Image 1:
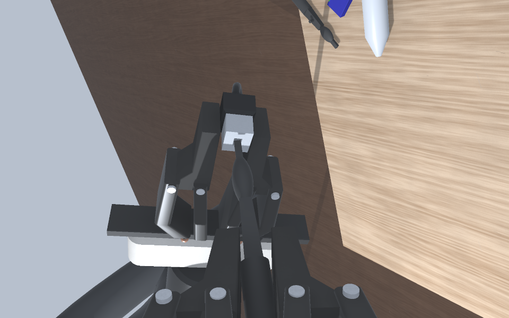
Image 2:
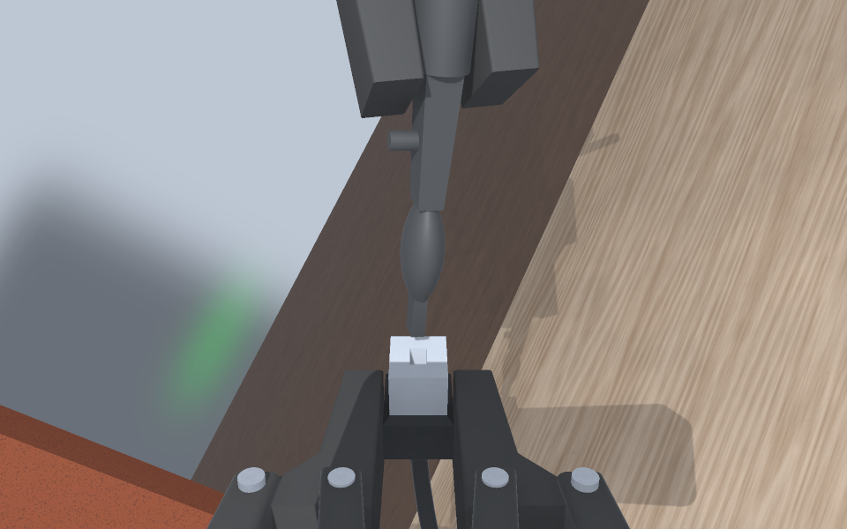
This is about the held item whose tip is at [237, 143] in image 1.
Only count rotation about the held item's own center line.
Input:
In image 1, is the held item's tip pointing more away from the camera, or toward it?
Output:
away
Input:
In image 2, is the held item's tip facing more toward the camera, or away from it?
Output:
away
